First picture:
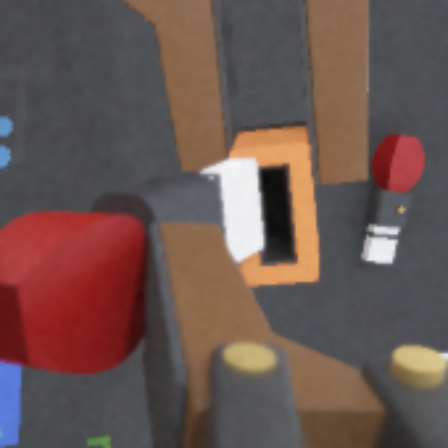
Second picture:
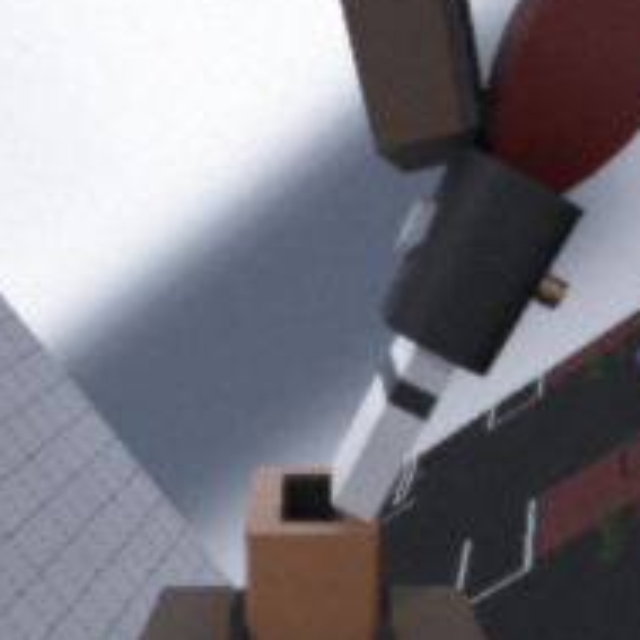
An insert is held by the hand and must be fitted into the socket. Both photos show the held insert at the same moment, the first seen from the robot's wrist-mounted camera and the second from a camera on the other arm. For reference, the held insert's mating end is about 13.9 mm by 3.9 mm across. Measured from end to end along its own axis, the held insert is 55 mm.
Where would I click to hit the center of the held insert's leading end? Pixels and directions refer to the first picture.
(249, 202)

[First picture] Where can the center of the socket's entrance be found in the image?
(274, 215)

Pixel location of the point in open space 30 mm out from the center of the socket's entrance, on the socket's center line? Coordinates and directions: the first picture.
(266, 270)

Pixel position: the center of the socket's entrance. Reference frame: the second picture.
(311, 497)

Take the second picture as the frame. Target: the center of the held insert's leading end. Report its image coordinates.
(349, 494)

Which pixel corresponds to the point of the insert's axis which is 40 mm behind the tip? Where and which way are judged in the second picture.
(570, 78)

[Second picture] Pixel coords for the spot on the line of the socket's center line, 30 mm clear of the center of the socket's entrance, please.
(311, 164)

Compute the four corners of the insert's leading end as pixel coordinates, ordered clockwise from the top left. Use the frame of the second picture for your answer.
(331, 467), (364, 484), (369, 523), (332, 505)

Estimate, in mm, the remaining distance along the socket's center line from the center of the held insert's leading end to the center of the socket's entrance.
1 mm

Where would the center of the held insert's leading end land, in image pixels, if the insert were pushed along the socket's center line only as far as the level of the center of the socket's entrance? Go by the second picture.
(349, 505)

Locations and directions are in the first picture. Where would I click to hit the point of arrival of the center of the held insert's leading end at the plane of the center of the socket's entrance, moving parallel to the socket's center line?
(249, 200)

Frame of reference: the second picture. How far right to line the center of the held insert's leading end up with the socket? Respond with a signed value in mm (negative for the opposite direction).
-4

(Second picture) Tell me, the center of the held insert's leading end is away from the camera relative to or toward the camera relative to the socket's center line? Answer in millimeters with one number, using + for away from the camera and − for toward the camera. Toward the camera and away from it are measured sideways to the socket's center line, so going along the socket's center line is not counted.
-3

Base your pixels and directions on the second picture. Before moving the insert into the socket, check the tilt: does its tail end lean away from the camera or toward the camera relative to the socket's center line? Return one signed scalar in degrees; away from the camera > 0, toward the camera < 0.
+1

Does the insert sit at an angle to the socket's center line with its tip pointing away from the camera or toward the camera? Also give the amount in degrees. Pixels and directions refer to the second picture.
Toward, 1 deg

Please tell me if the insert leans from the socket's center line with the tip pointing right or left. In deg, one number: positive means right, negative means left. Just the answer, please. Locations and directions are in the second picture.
-27

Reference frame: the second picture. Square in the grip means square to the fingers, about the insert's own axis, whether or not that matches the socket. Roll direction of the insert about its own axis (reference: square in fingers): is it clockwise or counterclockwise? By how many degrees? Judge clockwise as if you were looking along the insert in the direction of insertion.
Counterclockwise, 12 deg

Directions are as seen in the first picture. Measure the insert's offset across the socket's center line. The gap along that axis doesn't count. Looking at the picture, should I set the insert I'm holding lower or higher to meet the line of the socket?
lower

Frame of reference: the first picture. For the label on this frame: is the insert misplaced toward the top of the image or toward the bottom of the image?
Top

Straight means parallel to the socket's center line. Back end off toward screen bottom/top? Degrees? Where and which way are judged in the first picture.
Toward screen bottom, 4°

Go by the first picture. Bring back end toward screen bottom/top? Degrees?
Toward screen top, 4°

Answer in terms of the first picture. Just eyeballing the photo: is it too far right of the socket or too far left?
It's too far left.

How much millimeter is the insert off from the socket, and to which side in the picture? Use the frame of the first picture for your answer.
4 mm to the left
